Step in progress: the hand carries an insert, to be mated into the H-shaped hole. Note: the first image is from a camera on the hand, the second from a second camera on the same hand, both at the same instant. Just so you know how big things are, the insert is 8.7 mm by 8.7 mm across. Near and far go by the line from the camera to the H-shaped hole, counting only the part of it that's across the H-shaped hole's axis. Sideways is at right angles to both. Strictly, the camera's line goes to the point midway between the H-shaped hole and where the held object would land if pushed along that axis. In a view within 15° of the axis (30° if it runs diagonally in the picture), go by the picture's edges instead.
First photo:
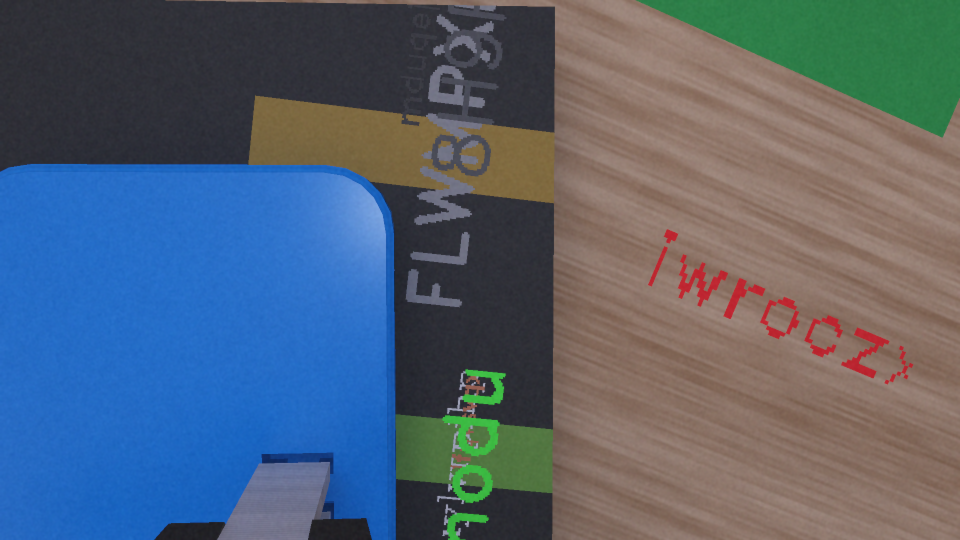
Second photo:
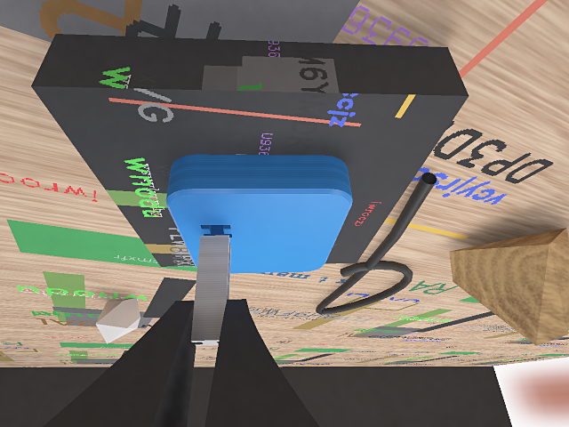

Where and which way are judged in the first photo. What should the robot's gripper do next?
It's lined up and straight, so push it straight in.

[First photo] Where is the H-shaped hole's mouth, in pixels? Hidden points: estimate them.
(298, 488)

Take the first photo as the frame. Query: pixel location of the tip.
(295, 497)

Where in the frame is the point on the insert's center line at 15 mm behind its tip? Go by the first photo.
(279, 538)

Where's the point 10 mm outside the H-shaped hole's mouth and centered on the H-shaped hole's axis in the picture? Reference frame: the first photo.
(288, 513)

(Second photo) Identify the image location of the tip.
(216, 241)

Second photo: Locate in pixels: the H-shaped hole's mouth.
(216, 231)

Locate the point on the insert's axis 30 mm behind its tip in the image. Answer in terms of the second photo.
(210, 341)

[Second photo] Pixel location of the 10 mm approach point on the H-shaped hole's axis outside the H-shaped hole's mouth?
(215, 260)

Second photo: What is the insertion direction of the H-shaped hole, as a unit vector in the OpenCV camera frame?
[-0.04, -0.87, 0.49]

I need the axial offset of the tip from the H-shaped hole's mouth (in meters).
0.0035 m

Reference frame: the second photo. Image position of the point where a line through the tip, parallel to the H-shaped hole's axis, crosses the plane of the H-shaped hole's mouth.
(216, 231)

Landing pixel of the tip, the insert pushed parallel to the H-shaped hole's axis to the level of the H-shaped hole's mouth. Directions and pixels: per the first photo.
(298, 488)

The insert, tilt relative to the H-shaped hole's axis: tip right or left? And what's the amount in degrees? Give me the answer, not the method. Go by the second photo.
0°
